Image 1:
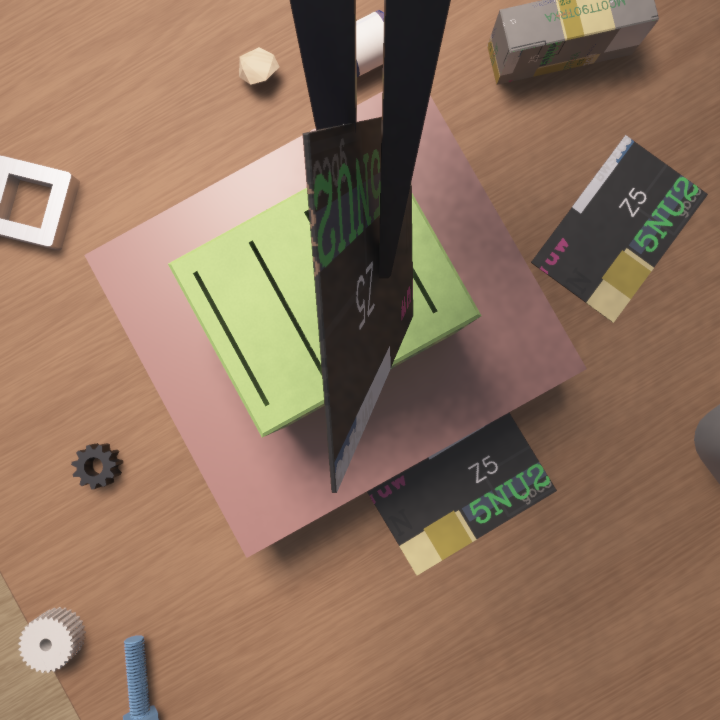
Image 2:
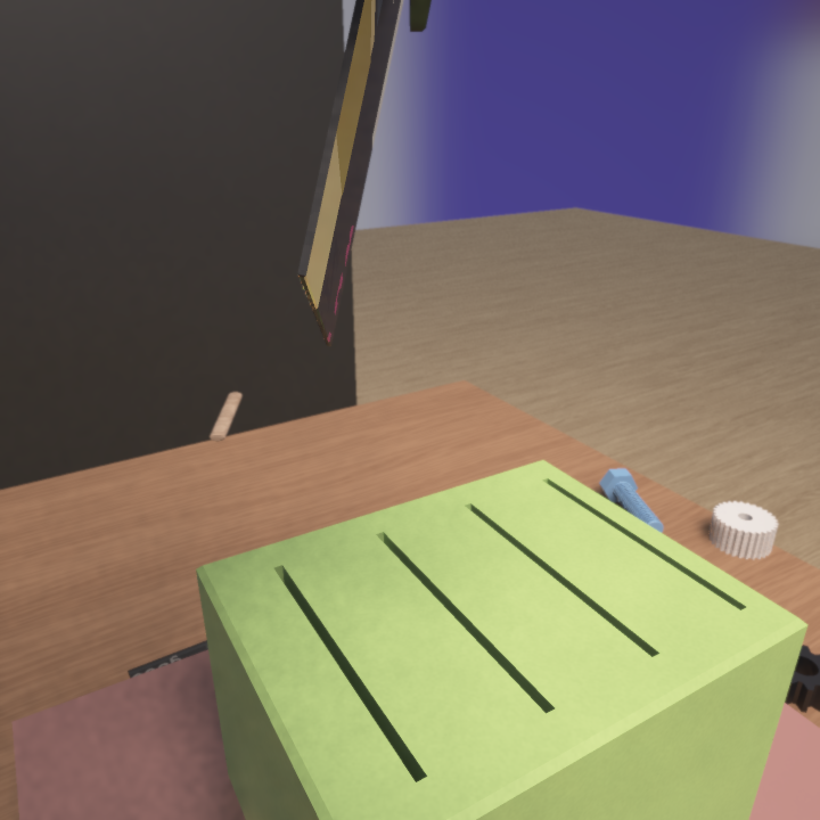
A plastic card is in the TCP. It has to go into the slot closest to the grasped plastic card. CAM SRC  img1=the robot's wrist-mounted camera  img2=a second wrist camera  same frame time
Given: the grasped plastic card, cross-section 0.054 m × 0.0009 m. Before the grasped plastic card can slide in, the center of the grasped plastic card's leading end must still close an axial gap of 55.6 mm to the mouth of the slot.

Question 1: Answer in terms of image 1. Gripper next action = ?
Swing the plastic card's top 12° right and 26° up in the image, pivoting on its tip. Roll it 29° counterclockwise, as seen from its top. Move the plastic card 6.5 mm up in the image. Then slide it straight in.
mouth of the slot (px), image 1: (398, 246)
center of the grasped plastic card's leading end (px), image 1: (410, 220)
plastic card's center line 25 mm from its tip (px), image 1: (394, 240)
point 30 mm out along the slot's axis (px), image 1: (403, 222)
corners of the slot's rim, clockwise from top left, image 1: (359, 182), (364, 180), (437, 310), (432, 312)
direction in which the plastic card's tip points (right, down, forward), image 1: [0.22, -0.40, 0.89]
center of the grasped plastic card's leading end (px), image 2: (318, 321)
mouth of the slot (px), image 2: (336, 653)
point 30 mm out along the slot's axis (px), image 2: (327, 499)
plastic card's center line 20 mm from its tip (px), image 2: (347, 185)
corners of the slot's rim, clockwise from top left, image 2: (274, 569), (283, 566), (425, 773), (413, 779)
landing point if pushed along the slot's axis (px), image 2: (336, 626)
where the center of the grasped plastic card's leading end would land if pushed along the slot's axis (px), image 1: (399, 263)
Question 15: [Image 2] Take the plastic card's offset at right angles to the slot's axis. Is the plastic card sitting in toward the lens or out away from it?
out
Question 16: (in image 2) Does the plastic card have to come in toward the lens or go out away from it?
in
